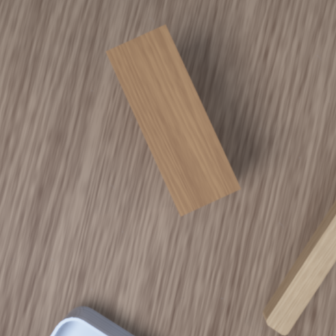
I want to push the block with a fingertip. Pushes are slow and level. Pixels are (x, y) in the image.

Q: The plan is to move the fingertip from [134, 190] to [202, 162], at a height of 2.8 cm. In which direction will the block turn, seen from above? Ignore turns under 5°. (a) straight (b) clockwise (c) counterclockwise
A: c
